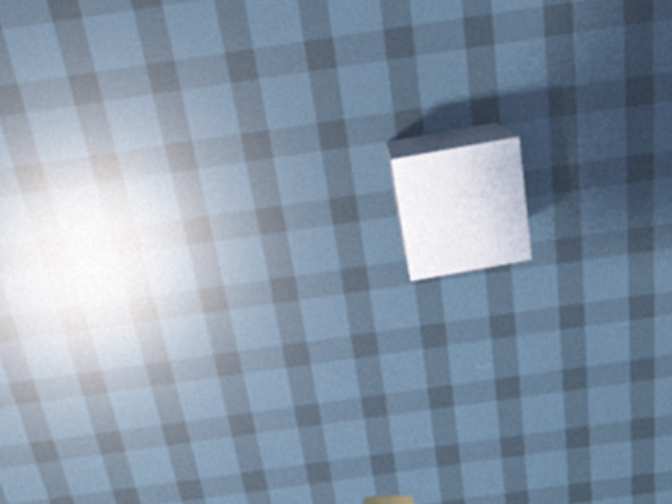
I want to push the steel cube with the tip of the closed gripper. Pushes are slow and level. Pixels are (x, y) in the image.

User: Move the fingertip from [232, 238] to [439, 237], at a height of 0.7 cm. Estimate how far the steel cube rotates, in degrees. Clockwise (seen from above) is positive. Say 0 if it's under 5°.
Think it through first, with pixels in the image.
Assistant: In the image, it goes mostly right.
The center of mass is at [455, 198]. Projected to the push's height, it's at [450, 191].
The push's line passes below the center of mass.
Pushing right, below the center of mass, turns it counterclockwise.
Answer: -34
